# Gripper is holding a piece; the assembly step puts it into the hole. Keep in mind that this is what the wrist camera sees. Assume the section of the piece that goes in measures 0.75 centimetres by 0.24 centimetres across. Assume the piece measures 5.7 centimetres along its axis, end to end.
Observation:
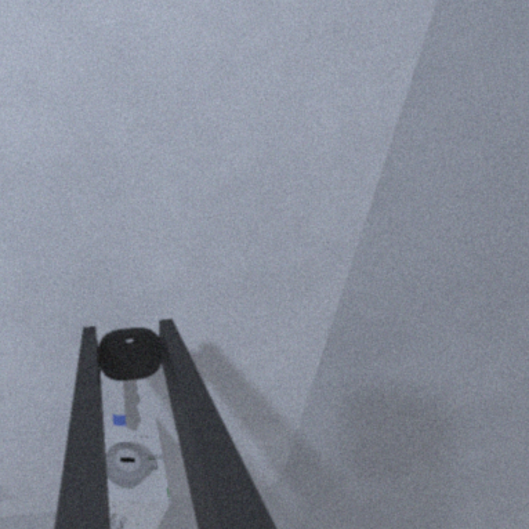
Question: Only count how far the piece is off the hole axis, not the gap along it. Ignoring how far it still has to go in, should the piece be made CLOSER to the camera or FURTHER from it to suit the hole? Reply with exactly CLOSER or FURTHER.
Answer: FURTHER
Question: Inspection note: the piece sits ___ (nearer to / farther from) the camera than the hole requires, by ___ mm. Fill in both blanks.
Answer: Nearer to, 6.5 mm
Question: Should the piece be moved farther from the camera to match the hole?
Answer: Yes
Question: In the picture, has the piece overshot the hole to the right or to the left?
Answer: It has overshot to the left.
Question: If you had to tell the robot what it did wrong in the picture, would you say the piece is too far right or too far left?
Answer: I'd say it's too far left.
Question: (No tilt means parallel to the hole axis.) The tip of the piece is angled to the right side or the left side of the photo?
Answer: It is angled to the right side.
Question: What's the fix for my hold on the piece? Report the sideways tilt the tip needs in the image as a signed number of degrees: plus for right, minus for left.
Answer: -13.6°
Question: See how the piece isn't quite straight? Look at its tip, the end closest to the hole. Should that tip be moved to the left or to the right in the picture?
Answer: Left
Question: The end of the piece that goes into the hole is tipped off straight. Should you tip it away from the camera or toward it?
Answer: toward
